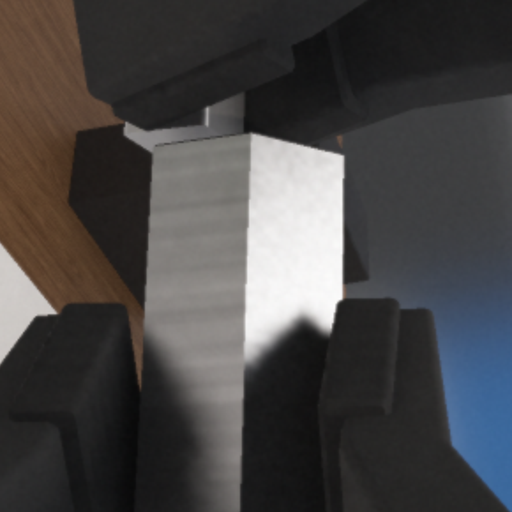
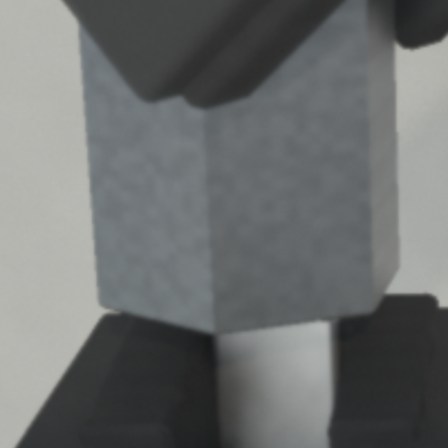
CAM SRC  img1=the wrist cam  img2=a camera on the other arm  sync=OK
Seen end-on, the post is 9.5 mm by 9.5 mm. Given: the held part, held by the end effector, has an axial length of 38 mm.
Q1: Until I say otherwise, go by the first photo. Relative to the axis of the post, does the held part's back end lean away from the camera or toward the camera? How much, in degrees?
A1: 0°
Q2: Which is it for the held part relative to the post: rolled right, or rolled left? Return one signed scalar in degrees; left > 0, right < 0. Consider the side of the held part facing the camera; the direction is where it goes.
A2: 4
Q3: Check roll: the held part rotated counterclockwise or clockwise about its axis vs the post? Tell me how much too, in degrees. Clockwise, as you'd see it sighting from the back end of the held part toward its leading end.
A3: counterclockwise, 4°
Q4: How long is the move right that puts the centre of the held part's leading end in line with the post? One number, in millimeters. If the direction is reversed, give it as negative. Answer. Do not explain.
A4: -6.6
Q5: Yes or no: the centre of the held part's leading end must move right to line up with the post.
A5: no
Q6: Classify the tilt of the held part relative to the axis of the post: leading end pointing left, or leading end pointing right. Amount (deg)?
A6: 0°
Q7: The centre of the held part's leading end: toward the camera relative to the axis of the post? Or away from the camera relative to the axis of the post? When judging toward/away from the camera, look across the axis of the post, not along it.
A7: toward
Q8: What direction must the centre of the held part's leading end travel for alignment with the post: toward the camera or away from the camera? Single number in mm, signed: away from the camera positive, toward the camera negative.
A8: 2.8
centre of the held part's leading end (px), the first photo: (247, 165)
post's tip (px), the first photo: (184, 143)
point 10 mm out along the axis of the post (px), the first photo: (180, 234)
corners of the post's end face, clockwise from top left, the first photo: (121, 133), (205, 124), (245, 153), (165, 161)
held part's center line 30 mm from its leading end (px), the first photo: (238, 454)
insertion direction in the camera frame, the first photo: [-0.02, -0.96, 0.27]
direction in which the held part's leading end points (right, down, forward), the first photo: [-0.02, -0.96, 0.27]
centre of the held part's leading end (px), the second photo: (255, 289)
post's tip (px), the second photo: (291, 301)
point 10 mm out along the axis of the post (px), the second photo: (286, 171)
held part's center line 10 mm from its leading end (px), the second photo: (249, 151)
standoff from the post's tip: 3.0 mm
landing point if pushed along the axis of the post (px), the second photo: (257, 329)
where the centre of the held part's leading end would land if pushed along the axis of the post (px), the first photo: (248, 138)
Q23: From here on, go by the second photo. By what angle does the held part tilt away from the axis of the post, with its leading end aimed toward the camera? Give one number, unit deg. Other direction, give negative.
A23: 0
